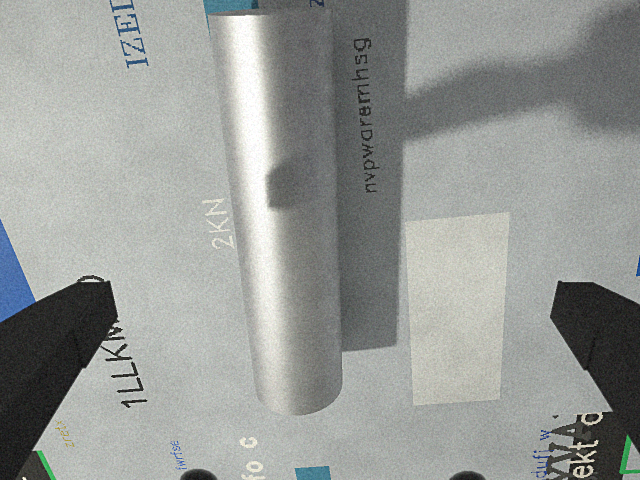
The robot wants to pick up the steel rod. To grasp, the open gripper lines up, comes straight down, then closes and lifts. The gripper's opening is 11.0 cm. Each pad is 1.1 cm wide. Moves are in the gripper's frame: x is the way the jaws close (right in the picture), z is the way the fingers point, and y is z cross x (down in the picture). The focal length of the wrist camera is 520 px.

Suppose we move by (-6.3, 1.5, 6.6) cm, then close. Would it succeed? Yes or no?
No
